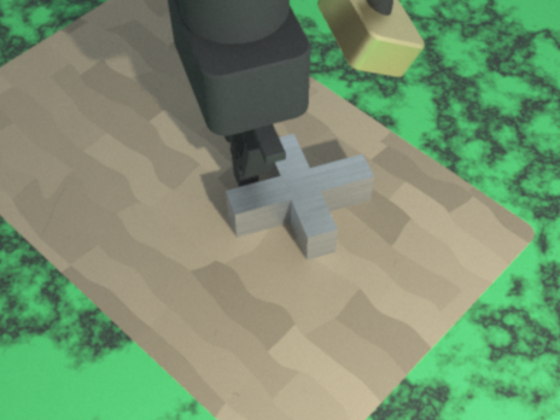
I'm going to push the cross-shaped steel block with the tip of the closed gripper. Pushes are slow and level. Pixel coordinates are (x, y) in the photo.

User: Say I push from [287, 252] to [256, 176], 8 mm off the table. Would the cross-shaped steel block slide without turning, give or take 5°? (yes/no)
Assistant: no
